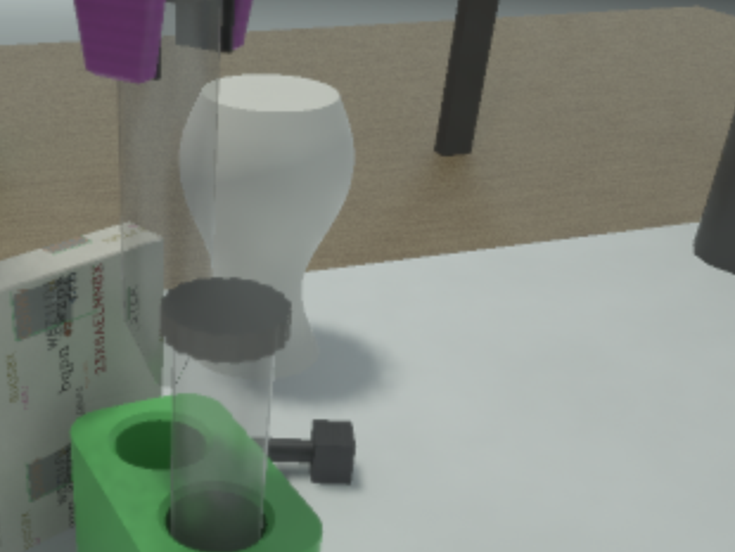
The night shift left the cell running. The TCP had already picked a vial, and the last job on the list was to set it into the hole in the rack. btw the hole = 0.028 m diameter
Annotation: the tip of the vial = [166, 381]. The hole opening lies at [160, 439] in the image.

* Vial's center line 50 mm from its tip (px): [167, 220]
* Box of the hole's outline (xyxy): [114, 414, 207, 466]
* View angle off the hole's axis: 56°
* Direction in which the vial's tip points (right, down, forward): [-0.01, 0.80, 0.60]
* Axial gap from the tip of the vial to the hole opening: 18.2 mm
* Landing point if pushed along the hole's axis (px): [166, 433]
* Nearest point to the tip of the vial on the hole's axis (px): [161, 387]
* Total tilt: 1°
